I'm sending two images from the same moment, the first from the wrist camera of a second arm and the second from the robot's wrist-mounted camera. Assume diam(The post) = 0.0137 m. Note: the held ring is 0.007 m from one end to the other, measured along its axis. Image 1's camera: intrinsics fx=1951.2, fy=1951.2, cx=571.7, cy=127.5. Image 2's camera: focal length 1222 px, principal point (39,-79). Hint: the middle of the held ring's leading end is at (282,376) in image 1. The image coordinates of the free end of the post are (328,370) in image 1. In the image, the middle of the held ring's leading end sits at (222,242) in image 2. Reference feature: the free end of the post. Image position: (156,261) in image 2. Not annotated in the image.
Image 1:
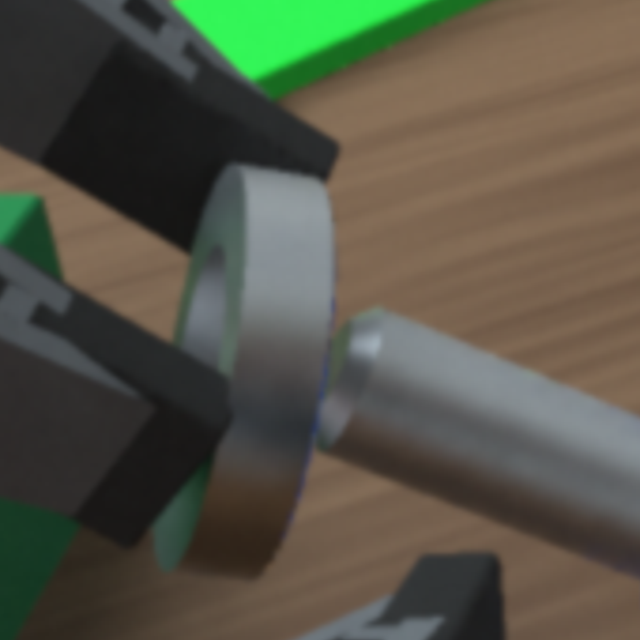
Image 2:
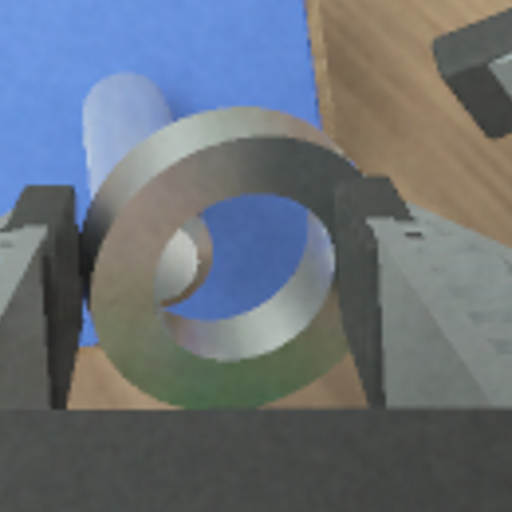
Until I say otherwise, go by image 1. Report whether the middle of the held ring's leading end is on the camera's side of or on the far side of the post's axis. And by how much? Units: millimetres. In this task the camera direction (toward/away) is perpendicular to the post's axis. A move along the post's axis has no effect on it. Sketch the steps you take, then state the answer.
Image 1: leading end at (282,376), post at (328,370)
Image 2: leading end at (222,242), post at (156,261)
Let g be the gap along the axis, d the offset away from image 1's camera, and s the offset downward in image 1
s ≈ 1.9 mm
In image 1 it looks 3.3 mm out along the axis: 0.98 g + 0.2 d = 3.3
In image 2 it looks 7.7 mm across the axis (right is positive): -0.82 d + 0.58 s = 7.7
Solving: g = 5.0 mm, d = -8.0 mm
Answer: camera's side, 8.0 mm
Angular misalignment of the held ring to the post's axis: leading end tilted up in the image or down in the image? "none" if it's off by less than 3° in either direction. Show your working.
Leading end at (282,376)
10 mm back along its center line: (161,359)
If it were straight, that would be at (170,330)
The difference has a component of 29.5 px down in the image
At about 12.5 px/mm, that's 29.5 / 12.5 = 2.4 mm
Its rear end leans asin(2.4 / 10) = 14° that way, so its leading end points up in the image
Answer: up
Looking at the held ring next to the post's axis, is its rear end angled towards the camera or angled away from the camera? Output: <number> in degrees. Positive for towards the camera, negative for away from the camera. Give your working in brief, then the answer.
If it were straight, the held ring would be seen about 80° from end-on
It's seen about 79° from end-on
Its rear end leans 80 - 79 = 1° towards the camera, so its leading end points away from the camera
Answer: 1
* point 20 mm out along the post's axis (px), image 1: (114,282)
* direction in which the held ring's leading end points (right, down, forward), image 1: [0.93, 0.18, 0.32]
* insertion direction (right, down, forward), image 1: [0.88, 0.41, 0.26]
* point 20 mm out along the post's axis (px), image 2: (173,348)
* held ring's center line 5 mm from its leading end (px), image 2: (238,267)
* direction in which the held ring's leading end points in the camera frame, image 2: [-0.19, -0.29, 0.94]
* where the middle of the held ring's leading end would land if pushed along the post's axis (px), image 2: (216,224)
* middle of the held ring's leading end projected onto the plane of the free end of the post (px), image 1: (337,399)
